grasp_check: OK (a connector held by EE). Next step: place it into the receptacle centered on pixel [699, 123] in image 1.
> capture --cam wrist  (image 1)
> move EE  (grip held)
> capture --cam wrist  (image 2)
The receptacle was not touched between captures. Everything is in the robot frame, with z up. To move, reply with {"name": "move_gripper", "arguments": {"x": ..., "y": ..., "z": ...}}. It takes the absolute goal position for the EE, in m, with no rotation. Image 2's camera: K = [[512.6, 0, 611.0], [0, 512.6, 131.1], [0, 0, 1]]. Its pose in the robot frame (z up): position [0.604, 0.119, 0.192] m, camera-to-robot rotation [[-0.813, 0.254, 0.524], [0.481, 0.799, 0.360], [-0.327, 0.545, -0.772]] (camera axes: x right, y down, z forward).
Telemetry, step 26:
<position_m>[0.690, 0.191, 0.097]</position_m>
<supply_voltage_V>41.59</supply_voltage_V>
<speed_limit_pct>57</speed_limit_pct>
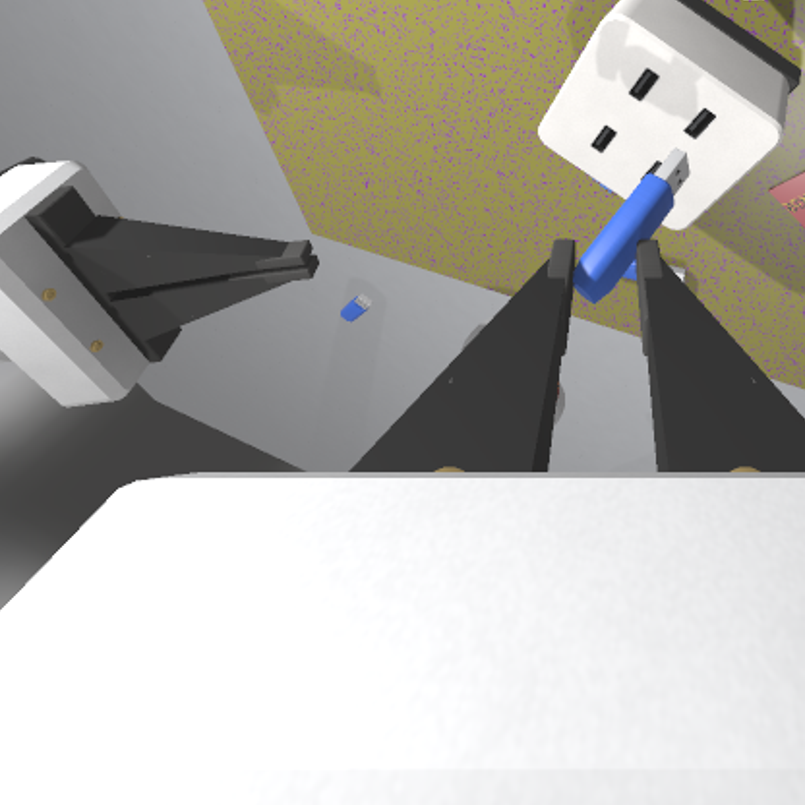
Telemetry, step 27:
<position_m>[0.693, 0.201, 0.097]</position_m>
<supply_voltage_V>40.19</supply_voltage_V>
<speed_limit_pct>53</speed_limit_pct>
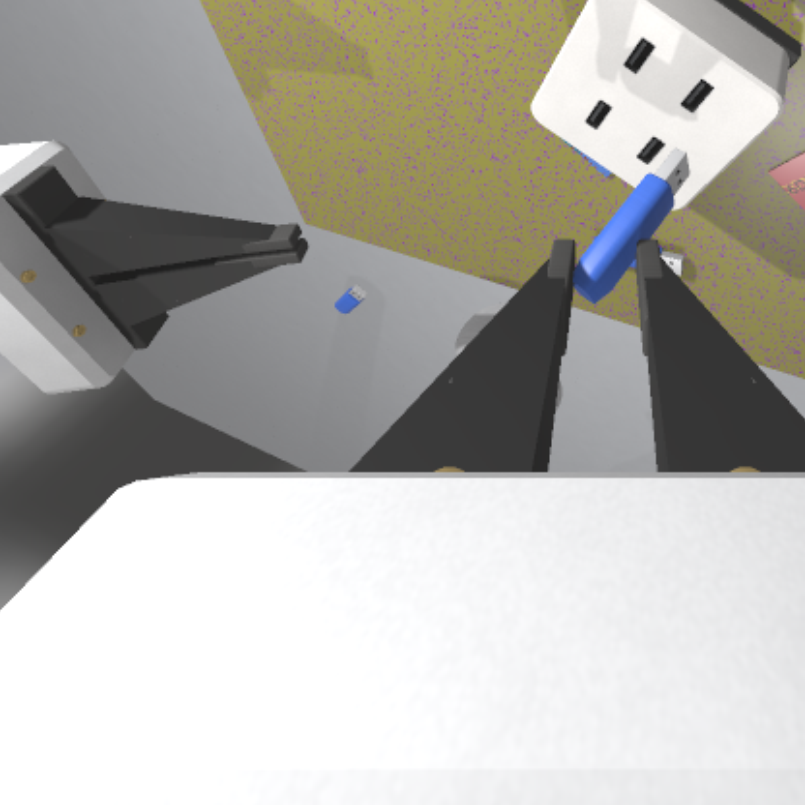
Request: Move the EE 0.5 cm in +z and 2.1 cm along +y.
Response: {"name": "move_gripper", "arguments": {"x": 0.693, "y": 0.222, "z": 0.102}}

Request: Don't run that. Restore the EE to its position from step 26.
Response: {"name": "move_gripper", "arguments": {"x": 0.690, "y": 0.191, "z": 0.097}}
